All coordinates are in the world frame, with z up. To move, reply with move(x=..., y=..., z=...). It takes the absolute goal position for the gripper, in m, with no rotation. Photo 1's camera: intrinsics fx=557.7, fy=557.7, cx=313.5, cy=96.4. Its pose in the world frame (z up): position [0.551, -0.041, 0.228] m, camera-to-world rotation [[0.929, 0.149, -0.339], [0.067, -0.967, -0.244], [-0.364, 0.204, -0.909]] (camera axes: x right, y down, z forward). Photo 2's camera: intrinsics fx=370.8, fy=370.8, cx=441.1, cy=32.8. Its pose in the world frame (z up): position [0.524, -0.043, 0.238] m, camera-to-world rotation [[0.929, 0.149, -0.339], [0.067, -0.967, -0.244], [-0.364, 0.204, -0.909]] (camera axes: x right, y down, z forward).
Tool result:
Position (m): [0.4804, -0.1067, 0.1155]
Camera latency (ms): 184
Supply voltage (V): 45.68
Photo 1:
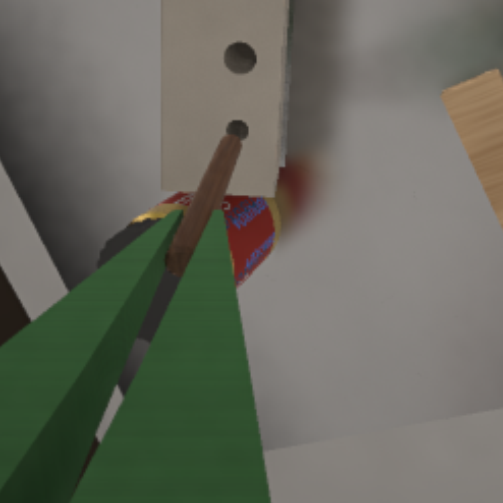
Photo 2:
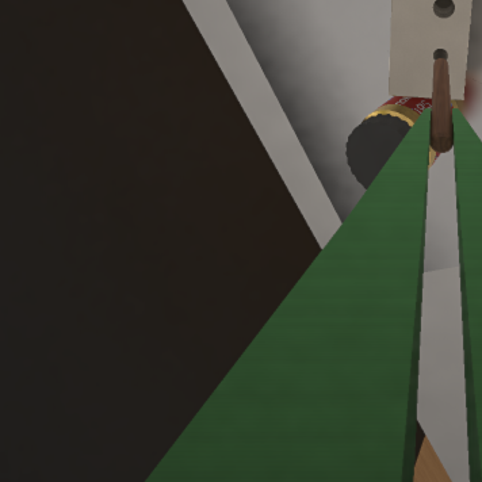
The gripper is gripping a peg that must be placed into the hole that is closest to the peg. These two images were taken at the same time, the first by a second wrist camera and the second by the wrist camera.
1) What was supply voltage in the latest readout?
45.68 V
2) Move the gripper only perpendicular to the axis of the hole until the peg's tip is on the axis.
move(x=0.4802, y=-0.1077, z=0.1156)
